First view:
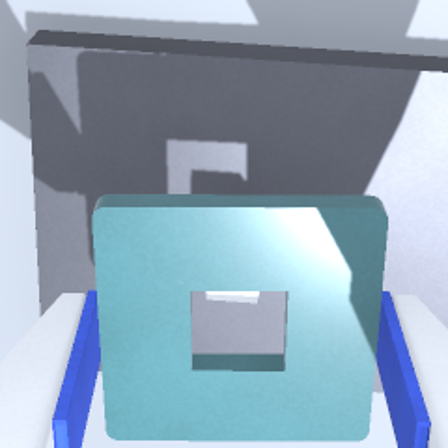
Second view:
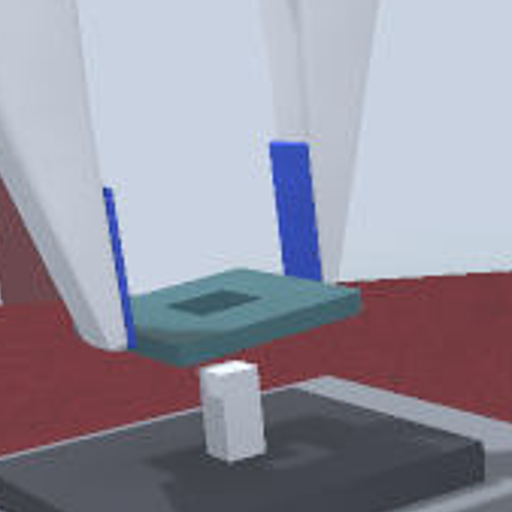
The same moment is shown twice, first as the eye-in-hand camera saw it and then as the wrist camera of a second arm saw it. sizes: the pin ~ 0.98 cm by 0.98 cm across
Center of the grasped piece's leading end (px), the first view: [238, 315]
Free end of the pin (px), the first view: [233, 279]
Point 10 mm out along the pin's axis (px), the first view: [230, 310]
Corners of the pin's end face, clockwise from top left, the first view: [208, 255], [261, 259], [257, 303], [206, 299]
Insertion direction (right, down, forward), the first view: [0.05, -0.43, 0.90]
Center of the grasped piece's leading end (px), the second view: [215, 324]
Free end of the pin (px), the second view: [227, 367]
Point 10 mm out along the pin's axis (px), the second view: [223, 324]
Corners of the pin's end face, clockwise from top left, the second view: [198, 368], [234, 360], [257, 366], [220, 375]
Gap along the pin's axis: 10.2 mm
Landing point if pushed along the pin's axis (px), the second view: [220, 368]
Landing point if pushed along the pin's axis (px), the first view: [240, 283]

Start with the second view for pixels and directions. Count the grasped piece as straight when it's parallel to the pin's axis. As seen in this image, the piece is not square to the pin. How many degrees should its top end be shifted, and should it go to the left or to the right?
2 degrees, to the right

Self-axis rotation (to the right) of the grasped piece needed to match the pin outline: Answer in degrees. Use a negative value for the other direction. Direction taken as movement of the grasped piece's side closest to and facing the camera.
-3

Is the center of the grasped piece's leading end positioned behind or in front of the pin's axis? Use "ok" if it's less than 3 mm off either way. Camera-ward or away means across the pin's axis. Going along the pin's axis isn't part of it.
ok

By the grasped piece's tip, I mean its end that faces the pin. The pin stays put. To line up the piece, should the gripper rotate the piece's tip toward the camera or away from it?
Rotate the tip 3° toward the camera.

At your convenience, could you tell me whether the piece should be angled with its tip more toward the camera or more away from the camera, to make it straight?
Toward
